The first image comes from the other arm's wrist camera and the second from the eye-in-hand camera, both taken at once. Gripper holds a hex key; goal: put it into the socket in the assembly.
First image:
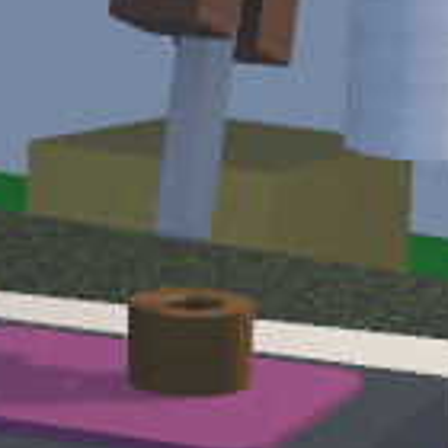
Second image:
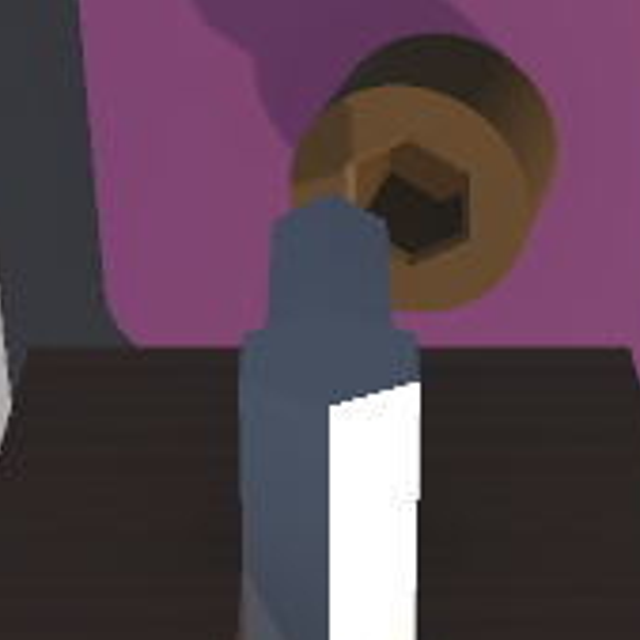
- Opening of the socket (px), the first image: [191, 302]
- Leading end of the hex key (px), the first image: [180, 239]
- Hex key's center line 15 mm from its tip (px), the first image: [193, 141]
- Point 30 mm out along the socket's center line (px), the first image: [195, 109]
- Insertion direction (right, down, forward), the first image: [-0.05, 0.96, 0.27]
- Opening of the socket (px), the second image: [407, 202]
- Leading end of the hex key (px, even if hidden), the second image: [329, 247]
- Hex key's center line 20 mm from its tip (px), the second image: [329, 377]
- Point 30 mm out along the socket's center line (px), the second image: [298, 383]
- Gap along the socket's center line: 10.5 mm
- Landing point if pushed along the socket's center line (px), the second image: [365, 192]
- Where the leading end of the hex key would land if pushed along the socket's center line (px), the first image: [179, 306]
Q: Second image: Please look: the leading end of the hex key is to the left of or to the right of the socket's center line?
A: Left
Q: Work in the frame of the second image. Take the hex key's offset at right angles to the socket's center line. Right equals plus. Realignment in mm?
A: 3.4 mm
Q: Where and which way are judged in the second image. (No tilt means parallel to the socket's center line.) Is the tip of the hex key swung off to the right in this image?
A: No.
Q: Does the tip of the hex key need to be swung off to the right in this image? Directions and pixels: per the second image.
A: Yes.
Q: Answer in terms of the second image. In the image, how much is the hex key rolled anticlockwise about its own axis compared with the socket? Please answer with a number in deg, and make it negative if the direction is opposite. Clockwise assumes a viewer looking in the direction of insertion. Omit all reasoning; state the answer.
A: -2
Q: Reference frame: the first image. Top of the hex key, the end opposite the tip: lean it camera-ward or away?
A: Camera-ward
